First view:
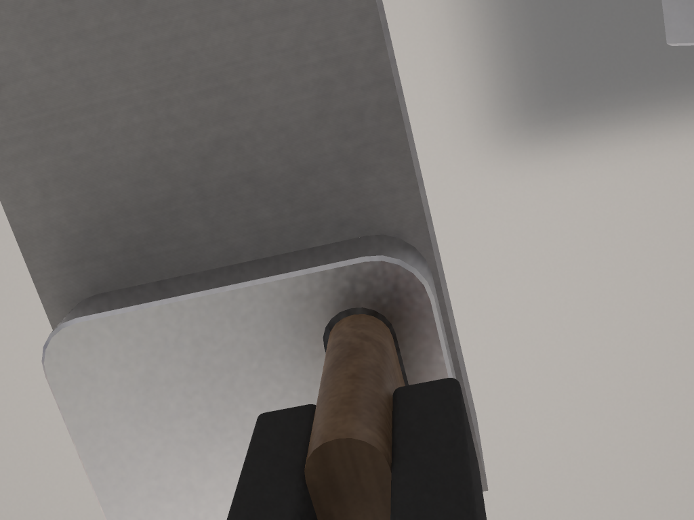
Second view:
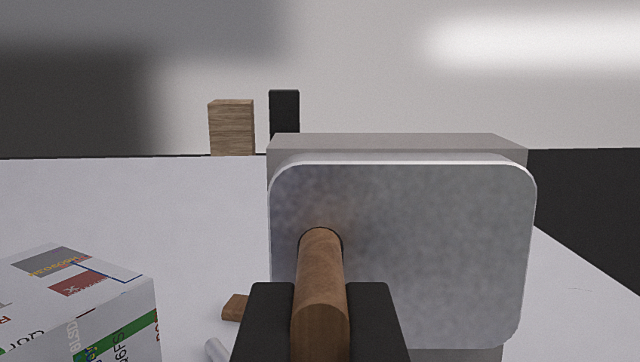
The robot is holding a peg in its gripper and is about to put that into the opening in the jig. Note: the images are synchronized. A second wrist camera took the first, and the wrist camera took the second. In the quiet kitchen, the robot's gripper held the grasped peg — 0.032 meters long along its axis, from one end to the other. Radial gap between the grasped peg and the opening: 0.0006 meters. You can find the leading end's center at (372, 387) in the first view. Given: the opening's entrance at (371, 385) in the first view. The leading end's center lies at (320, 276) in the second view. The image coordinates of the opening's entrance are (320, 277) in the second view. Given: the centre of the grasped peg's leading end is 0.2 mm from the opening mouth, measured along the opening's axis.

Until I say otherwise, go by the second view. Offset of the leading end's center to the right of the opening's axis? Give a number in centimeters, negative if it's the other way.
-0.01

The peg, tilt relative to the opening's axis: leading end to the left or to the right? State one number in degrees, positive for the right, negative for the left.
0
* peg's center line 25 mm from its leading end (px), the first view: (366, 490)
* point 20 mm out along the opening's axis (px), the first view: (366, 462)
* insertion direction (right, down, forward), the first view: [0.06, -0.36, 0.93]
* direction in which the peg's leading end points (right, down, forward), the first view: [0.06, -0.36, 0.93]
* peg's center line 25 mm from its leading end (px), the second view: (319, 342)
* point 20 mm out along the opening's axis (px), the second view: (320, 327)
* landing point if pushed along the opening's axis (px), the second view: (320, 276)
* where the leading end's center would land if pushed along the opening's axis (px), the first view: (372, 387)
